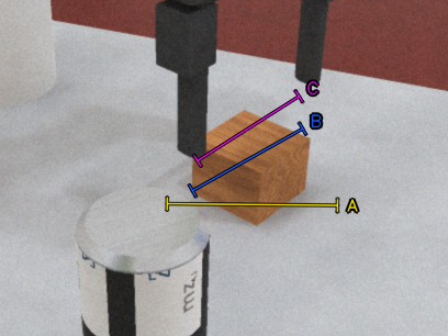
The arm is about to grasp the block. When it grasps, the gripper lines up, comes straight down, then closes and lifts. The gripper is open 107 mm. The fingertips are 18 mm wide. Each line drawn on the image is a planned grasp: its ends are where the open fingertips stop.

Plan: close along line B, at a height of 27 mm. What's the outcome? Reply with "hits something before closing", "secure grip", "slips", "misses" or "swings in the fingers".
secure grip
